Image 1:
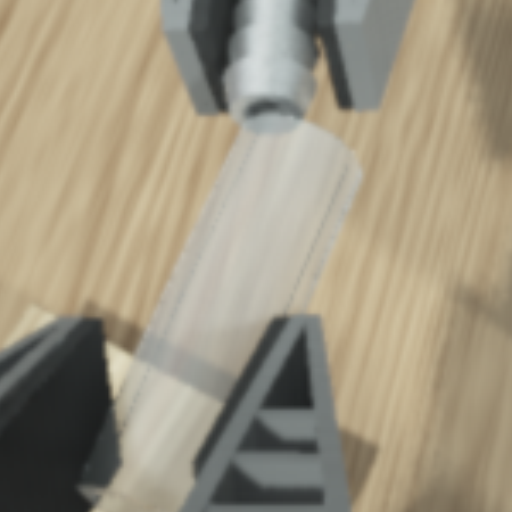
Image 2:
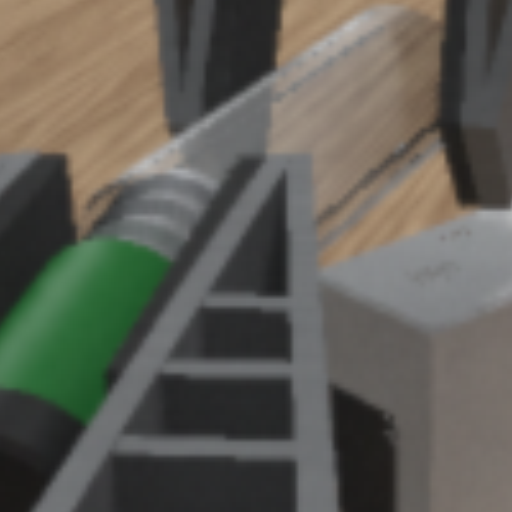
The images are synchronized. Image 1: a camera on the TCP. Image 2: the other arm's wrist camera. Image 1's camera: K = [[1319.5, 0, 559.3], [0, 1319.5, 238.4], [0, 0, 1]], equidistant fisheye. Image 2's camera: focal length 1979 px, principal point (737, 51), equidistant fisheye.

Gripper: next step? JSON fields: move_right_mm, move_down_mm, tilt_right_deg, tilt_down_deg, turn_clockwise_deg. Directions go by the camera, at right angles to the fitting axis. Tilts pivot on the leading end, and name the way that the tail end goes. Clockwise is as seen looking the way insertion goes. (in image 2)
{"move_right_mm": 3.5, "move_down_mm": -4.8, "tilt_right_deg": -17, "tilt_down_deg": 2, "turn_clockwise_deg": 0}
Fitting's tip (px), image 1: (266, 114)
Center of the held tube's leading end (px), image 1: (301, 152)
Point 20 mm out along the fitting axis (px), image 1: (249, 271)
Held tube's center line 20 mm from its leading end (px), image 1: (235, 300)
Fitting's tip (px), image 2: (185, 223)
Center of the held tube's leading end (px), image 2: (154, 269)
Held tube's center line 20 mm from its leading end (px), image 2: (274, 177)
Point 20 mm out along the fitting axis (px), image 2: (241, 137)
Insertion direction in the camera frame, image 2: [0.02, 0.28, -0.96]
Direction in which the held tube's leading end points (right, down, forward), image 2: [-0.27, 0.30, -0.91]
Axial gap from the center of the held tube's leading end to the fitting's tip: 2.3 mm
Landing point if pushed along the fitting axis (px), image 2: (147, 281)
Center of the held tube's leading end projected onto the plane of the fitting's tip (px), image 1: (303, 136)
